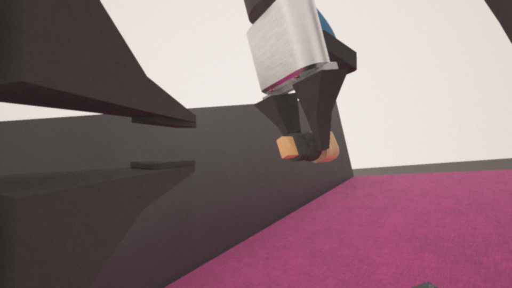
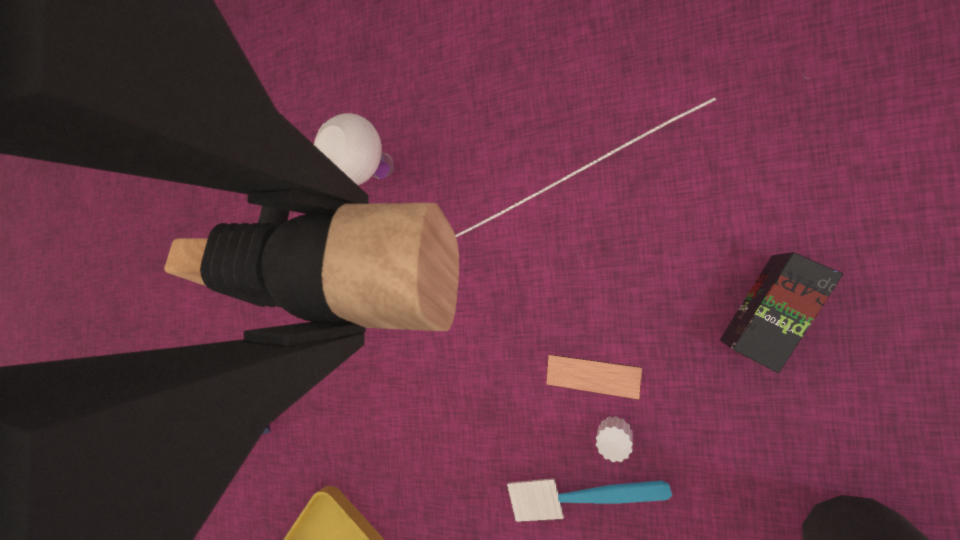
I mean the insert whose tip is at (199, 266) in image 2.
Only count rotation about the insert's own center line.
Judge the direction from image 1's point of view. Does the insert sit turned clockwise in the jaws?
No

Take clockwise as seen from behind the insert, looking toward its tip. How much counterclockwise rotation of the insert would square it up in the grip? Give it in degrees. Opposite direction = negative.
+17

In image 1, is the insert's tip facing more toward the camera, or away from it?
Toward

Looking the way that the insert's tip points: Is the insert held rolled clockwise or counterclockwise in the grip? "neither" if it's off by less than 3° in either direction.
Clockwise

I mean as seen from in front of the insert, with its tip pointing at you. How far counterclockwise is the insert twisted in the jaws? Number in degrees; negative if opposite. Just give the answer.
+17
